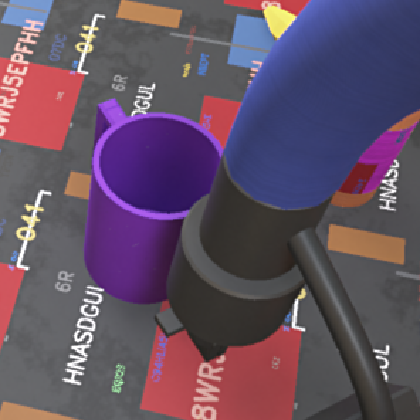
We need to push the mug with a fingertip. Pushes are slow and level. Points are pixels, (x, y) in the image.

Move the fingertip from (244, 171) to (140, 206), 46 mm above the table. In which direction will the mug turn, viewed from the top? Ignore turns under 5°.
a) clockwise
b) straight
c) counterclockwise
b
